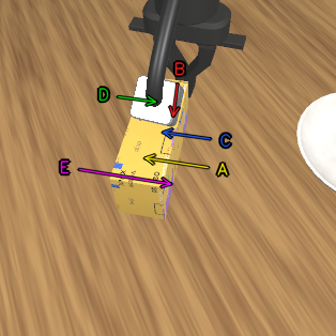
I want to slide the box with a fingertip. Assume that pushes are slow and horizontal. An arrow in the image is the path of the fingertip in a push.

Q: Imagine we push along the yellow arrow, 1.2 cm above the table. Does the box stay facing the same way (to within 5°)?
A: No
